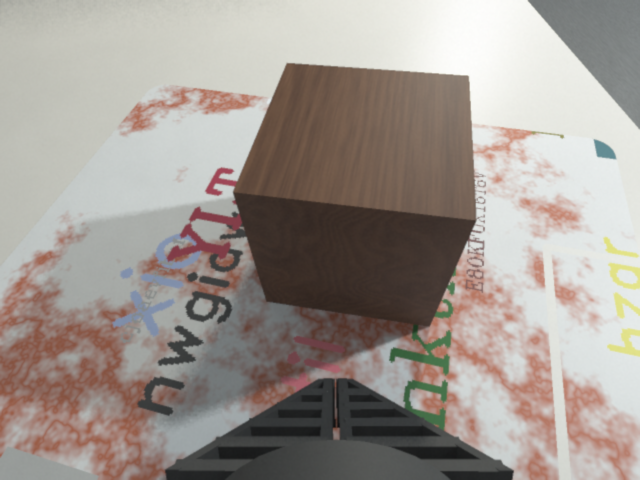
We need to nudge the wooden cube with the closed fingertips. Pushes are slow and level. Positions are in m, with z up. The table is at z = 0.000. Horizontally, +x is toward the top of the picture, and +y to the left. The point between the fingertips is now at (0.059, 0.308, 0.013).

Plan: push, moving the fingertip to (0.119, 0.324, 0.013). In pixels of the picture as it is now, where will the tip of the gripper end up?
(292, 234)

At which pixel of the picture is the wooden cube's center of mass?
(359, 197)

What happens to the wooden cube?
It slides, and turns clockwise by about 30° (seen from above).
